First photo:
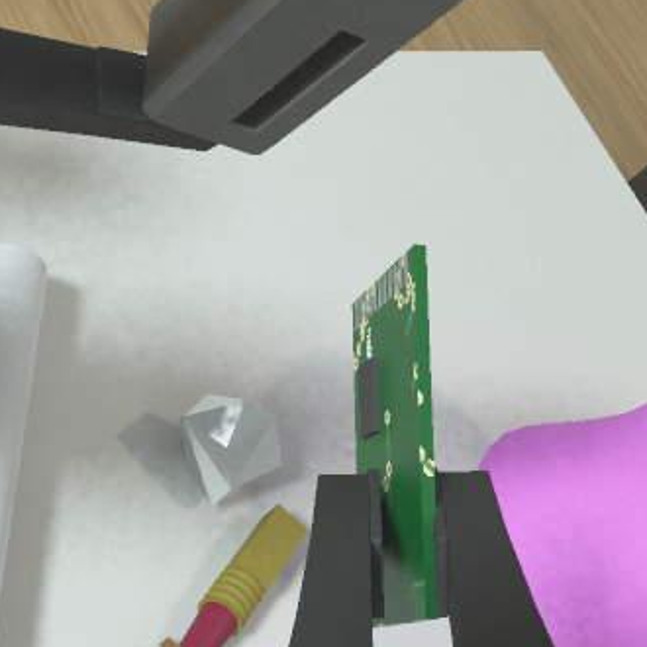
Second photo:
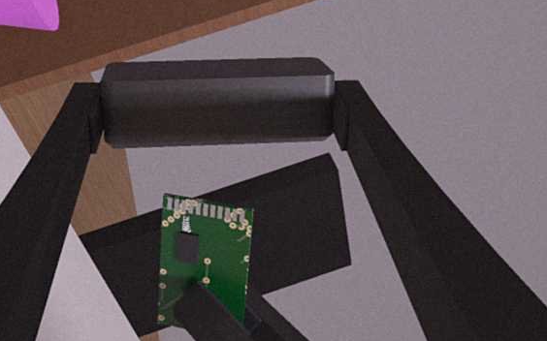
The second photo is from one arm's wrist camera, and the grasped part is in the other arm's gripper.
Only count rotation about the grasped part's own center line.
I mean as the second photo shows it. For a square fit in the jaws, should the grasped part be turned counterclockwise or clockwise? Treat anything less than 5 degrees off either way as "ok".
clockwise
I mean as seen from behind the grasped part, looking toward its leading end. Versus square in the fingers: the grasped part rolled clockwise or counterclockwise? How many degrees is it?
17 degrees clockwise
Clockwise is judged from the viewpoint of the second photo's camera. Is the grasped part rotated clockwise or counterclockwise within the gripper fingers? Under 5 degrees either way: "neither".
counterclockwise
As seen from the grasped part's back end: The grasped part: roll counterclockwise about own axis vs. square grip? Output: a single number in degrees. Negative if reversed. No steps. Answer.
-17
